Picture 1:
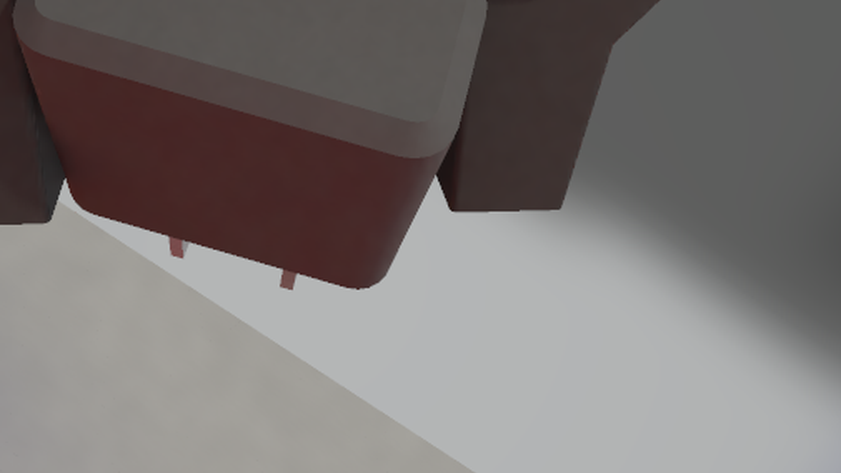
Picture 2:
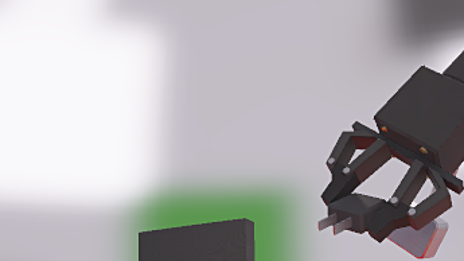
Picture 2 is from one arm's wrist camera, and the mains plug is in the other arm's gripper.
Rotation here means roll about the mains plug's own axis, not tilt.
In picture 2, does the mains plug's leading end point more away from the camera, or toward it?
Toward

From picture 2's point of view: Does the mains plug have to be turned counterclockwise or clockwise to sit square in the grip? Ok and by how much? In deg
Clockwise, 18 degrees
